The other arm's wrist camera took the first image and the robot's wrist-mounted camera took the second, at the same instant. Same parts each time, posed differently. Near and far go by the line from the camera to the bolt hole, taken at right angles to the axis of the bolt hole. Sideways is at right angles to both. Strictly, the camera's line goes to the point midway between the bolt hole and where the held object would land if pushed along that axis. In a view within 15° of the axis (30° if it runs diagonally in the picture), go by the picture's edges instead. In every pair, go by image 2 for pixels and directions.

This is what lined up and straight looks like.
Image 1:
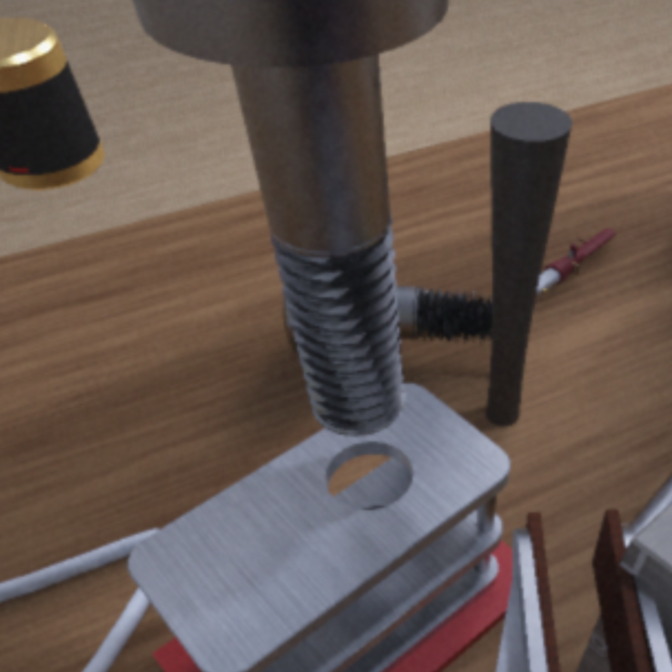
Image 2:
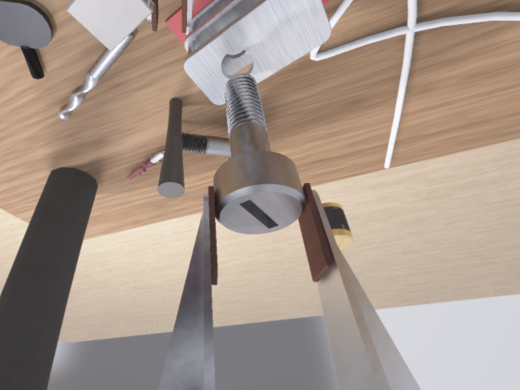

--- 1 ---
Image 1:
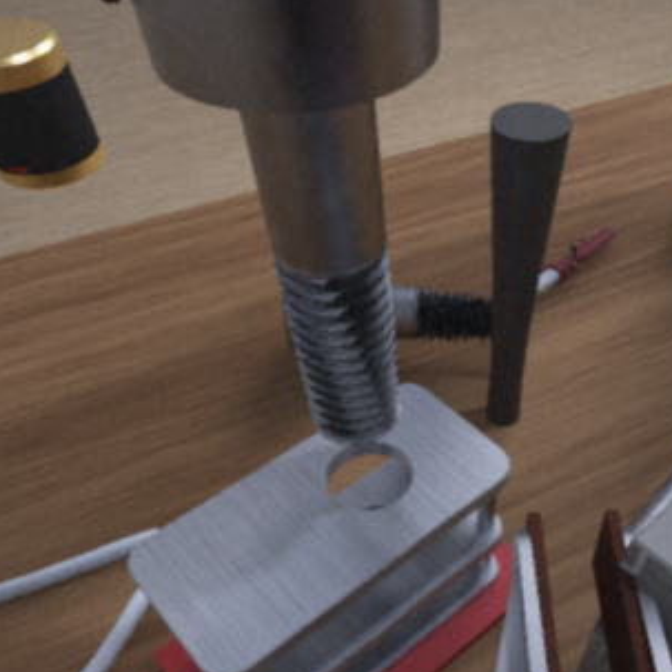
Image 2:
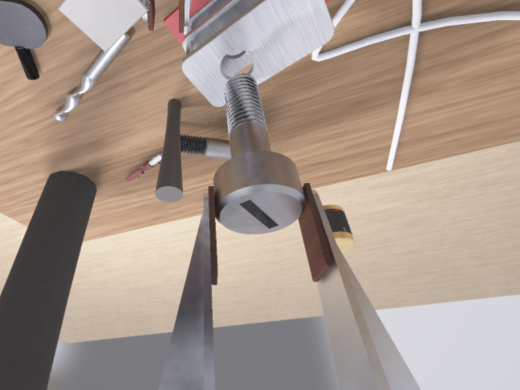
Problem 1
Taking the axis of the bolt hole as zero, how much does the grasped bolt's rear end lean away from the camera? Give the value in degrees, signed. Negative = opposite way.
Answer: 0

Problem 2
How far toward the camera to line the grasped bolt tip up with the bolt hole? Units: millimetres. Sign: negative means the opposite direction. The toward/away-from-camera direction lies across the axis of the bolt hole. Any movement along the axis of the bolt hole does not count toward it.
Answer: 3.0

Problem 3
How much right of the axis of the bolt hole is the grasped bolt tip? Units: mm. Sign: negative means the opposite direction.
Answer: 0.2

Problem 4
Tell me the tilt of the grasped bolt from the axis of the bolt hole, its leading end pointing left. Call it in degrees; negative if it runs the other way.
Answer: 0

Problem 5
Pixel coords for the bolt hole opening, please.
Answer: (237, 66)

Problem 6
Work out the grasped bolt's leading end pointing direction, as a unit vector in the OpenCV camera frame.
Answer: [-0.02, -0.82, 0.58]

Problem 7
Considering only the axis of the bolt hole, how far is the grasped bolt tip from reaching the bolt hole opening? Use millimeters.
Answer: 17.6 mm

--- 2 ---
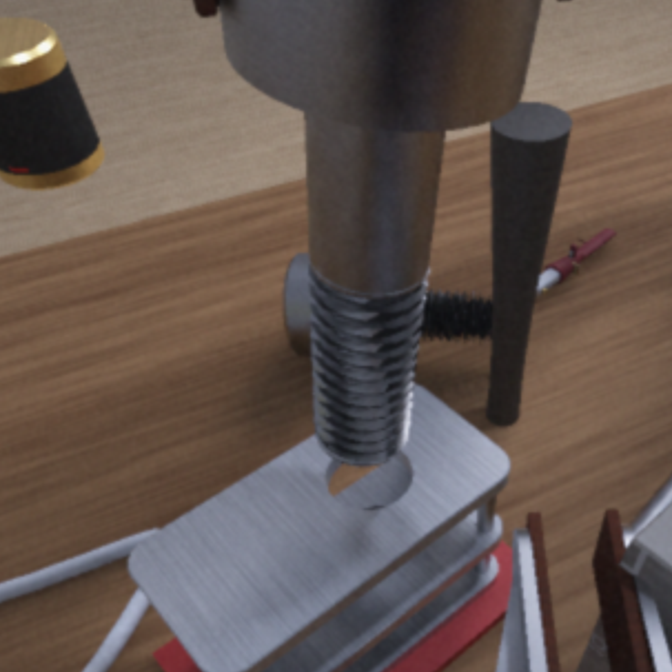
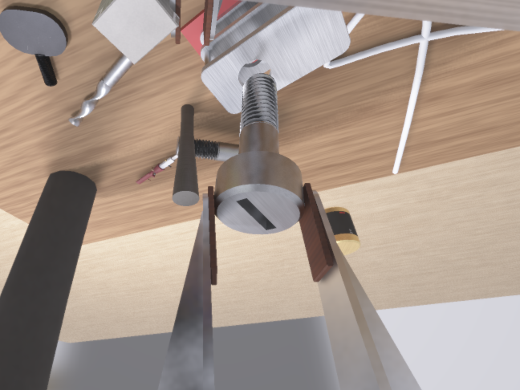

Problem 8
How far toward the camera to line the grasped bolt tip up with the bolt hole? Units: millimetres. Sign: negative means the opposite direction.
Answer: -4.1

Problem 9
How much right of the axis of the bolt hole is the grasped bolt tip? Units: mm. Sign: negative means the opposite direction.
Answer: 1.4

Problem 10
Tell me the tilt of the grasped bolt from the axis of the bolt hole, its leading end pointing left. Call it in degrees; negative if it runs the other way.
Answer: -8

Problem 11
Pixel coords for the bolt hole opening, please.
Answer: (254, 75)

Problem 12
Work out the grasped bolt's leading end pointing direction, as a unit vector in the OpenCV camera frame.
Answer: [0.12, -0.82, 0.57]

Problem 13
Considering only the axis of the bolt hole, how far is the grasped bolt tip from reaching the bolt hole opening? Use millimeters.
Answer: 18.9 mm

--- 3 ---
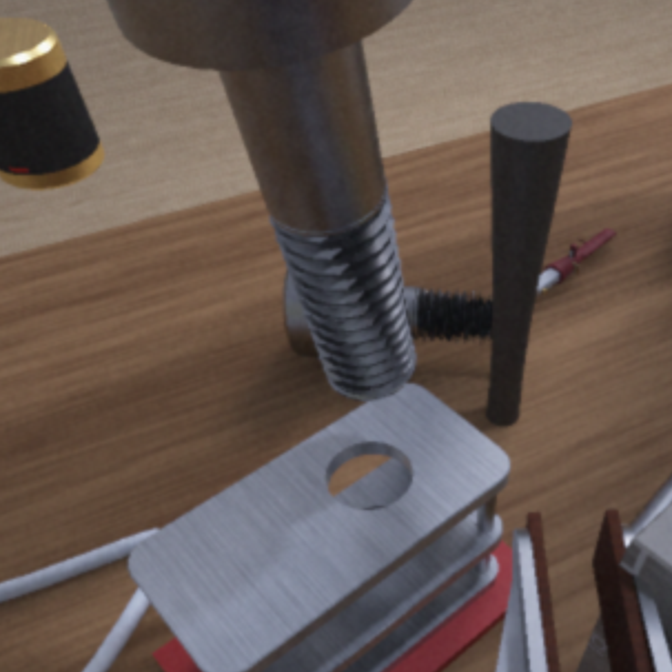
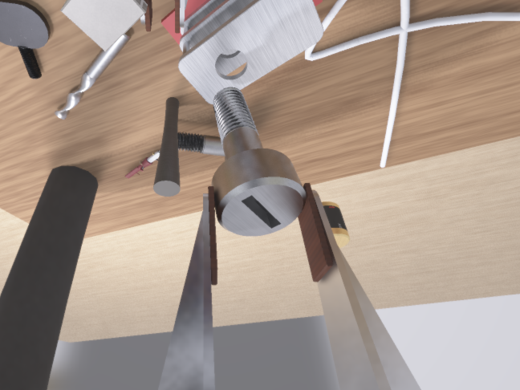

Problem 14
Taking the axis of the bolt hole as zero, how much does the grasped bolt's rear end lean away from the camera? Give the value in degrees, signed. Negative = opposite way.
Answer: -6

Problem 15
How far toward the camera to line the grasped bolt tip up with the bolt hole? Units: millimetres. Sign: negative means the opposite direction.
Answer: 7.1

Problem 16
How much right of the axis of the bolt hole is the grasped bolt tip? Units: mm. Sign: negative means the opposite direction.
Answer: -4.6

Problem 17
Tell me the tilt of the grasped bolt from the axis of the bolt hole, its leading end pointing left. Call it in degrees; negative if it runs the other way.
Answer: 6

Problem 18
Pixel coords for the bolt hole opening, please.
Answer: (231, 65)

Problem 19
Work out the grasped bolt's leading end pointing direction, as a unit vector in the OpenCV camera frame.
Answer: [-0.11, -0.74, 0.67]

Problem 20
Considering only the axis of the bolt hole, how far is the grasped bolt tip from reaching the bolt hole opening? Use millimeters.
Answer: 26.5 mm

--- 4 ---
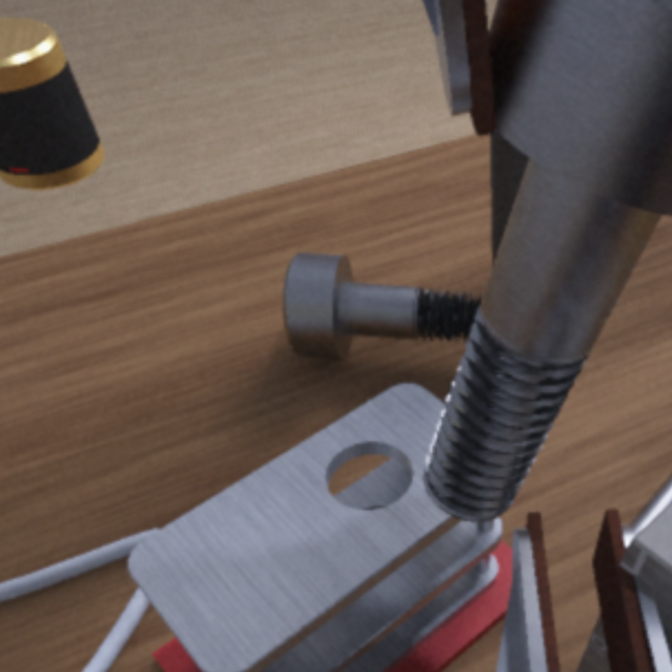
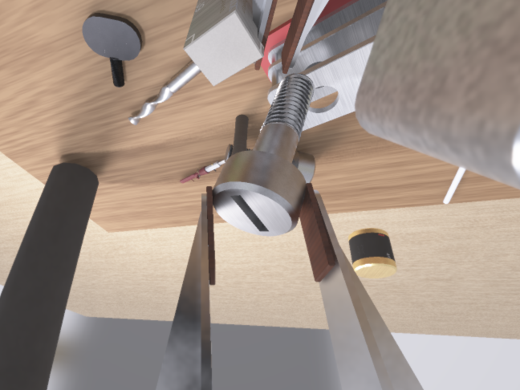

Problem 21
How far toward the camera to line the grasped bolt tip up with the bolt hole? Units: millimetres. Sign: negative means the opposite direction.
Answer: -24.7

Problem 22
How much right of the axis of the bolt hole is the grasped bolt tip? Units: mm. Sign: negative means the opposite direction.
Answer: -12.9

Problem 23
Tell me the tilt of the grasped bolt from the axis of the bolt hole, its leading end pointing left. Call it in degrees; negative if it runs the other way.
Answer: -15

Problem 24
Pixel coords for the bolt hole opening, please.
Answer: (321, 100)

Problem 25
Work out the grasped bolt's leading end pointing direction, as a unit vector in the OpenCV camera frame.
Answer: [0.37, -0.78, 0.49]

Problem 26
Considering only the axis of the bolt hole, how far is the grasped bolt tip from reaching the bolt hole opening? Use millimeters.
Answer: 15.7 mm

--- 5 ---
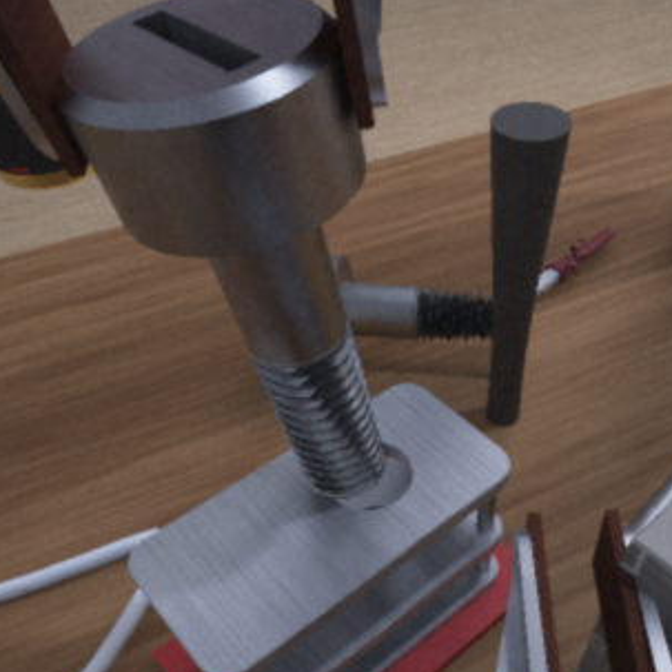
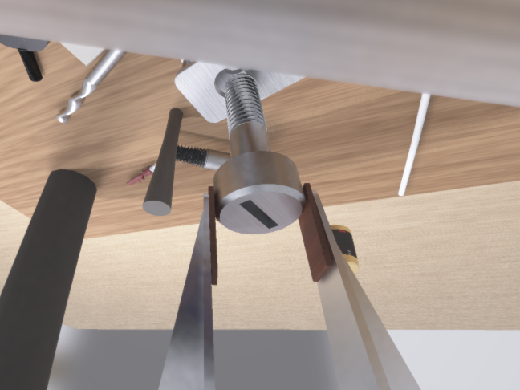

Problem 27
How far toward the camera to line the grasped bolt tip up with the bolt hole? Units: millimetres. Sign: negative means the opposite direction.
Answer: 1.9

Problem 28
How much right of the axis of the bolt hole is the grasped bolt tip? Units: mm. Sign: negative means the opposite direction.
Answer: 5.2

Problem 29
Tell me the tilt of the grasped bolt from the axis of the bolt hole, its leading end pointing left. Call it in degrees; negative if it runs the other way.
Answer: 6

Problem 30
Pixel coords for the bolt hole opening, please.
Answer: (232, 83)

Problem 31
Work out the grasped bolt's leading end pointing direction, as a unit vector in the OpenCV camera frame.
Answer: [-0.02, -0.82, 0.58]

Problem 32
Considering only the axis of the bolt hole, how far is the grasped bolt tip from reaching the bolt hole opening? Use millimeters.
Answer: 1.1 mm
